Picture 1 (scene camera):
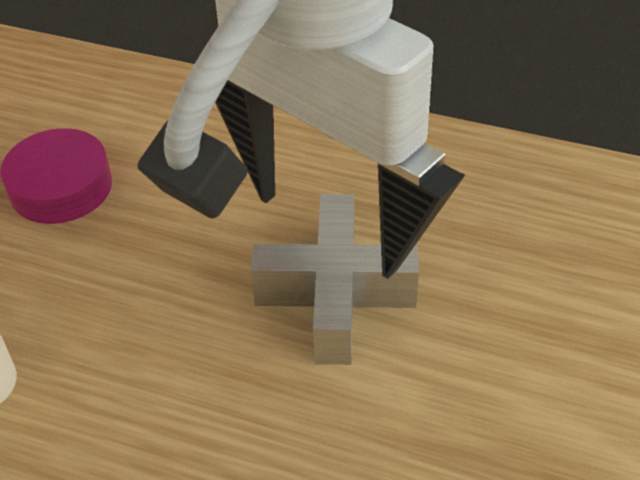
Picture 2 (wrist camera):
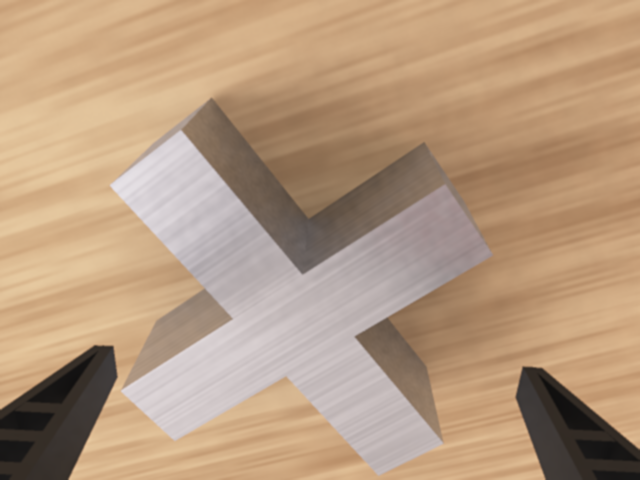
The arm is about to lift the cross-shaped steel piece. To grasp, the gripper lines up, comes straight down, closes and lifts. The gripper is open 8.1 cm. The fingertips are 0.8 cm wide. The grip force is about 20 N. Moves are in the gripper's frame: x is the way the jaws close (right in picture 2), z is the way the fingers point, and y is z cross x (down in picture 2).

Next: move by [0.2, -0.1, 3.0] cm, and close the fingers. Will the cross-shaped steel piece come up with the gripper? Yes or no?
Yes
